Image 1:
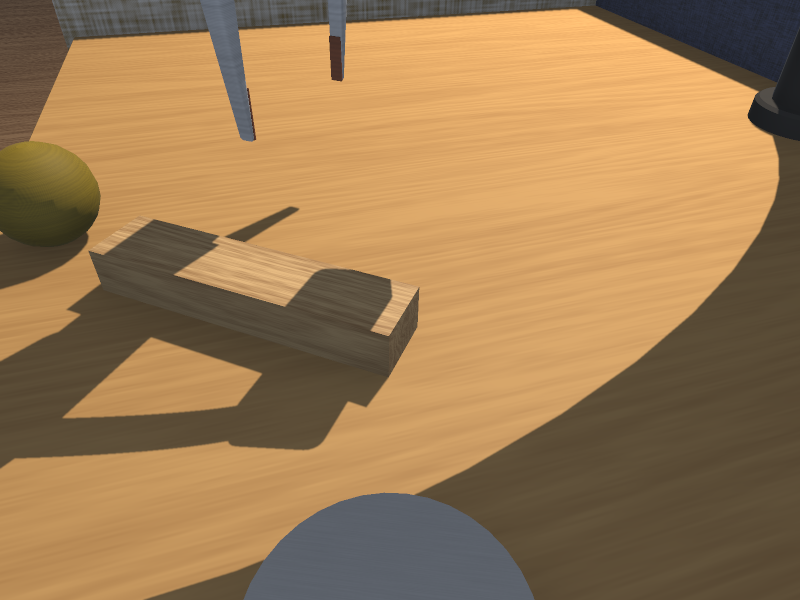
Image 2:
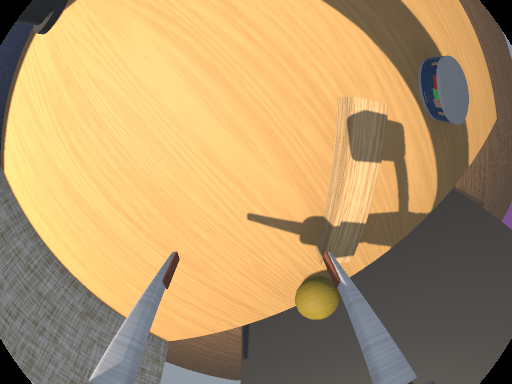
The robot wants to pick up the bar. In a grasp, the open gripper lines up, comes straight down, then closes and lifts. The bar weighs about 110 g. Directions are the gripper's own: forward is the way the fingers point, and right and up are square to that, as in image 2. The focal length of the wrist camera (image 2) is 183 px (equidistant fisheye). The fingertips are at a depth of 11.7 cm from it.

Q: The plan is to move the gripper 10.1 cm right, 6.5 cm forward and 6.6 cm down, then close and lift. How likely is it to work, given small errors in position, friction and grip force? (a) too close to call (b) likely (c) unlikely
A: b

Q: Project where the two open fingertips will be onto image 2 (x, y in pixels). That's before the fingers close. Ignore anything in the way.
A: (293, 257) and (365, 249)

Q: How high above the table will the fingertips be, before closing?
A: 0.9 cm

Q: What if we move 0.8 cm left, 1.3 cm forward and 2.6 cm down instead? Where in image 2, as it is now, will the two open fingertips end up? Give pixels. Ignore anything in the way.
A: (181, 266) and (302, 267)
